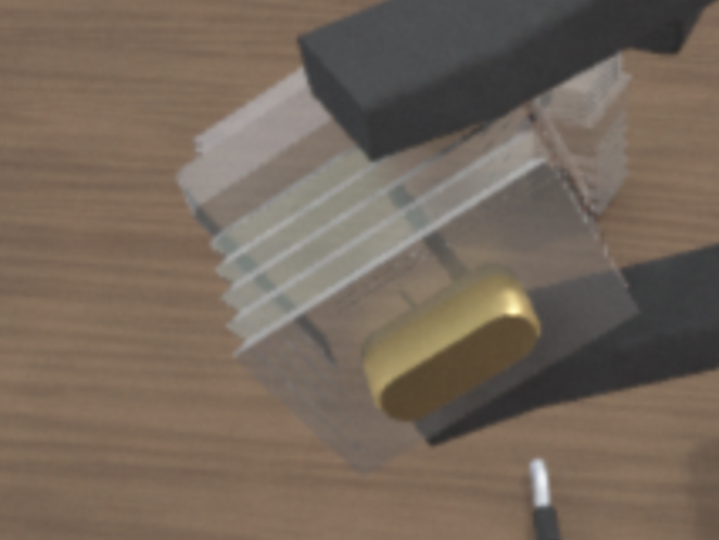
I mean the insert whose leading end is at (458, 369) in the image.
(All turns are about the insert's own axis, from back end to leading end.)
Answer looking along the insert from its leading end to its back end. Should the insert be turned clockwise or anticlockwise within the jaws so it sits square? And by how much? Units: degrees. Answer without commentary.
clockwise, 24°

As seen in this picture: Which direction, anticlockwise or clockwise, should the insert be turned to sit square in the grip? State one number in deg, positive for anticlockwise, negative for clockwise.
-24

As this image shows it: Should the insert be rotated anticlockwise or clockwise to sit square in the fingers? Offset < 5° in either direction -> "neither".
clockwise

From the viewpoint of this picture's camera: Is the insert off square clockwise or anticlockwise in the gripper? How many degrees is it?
anticlockwise, 24°
